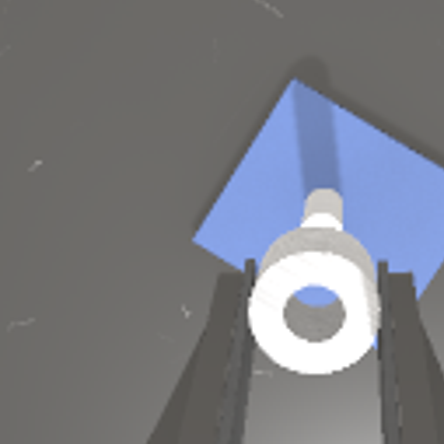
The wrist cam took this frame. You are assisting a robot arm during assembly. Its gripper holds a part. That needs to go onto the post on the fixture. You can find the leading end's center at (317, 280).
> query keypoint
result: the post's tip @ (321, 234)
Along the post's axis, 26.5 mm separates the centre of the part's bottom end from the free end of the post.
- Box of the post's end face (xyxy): [300, 213, 343, 254]
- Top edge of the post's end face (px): (321, 213)
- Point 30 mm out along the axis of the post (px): (316, 287)
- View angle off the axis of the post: 13.8°
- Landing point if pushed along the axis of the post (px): (321, 234)
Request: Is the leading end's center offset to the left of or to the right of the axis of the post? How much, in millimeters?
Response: 0.0 mm
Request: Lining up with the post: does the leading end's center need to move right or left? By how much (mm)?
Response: 0.0 mm
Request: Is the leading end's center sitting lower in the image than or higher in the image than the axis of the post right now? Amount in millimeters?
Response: 0.0 mm
